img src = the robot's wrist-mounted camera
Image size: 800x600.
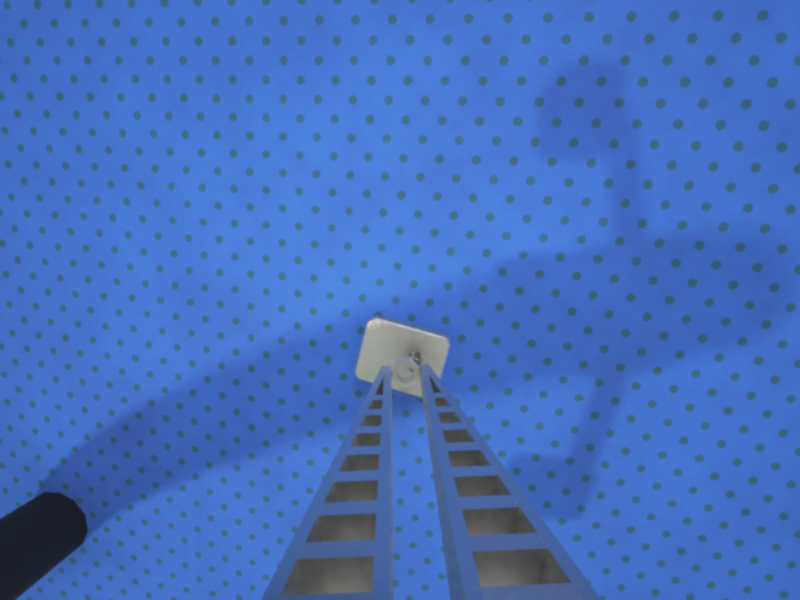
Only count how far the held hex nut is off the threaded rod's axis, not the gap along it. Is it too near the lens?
No

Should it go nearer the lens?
Yes

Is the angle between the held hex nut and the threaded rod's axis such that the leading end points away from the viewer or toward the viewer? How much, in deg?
toward, 3°

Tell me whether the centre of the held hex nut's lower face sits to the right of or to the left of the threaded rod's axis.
left

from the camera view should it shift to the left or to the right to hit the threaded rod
to the right

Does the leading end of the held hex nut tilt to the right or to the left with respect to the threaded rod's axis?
left
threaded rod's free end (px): (414, 365)
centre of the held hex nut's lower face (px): (405, 369)
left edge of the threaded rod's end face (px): (407, 364)
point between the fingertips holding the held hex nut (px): (405, 371)
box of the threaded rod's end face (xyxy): [407, 358, 421, 372]
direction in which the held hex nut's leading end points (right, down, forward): [-0.01, -0.20, 0.98]
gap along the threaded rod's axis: 4.4 mm
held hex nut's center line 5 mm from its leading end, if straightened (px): (404, 372)
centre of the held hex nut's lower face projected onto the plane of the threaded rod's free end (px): (405, 366)
